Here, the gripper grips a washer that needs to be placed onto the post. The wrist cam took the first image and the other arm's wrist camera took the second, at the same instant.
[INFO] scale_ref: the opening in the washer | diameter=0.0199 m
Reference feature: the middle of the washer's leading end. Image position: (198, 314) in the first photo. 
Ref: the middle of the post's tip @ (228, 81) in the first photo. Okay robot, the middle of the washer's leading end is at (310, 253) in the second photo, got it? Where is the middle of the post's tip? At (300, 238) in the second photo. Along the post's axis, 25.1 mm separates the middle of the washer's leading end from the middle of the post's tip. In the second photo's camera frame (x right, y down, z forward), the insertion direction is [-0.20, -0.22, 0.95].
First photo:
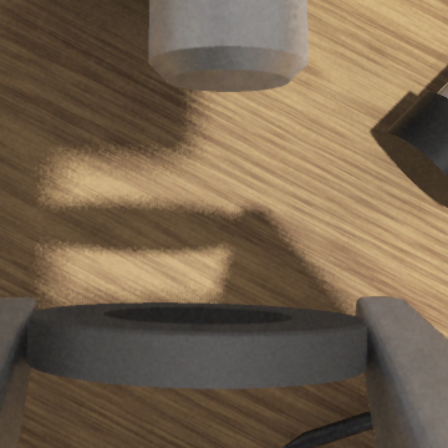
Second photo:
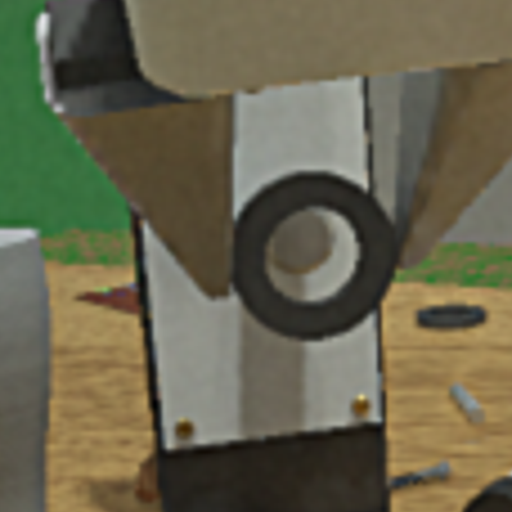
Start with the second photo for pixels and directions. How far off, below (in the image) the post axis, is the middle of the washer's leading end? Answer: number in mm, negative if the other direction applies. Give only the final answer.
-0.7
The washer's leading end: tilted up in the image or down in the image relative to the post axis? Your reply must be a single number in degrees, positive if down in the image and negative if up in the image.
-1.2
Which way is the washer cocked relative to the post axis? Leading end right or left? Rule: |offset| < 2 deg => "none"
none
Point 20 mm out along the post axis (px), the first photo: (227, 265)
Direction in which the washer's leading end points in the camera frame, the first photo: [0.02, -0.99, 0.13]
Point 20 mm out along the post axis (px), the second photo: (319, 252)
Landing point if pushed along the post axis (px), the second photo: (287, 236)
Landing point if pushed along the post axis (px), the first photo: (200, 79)
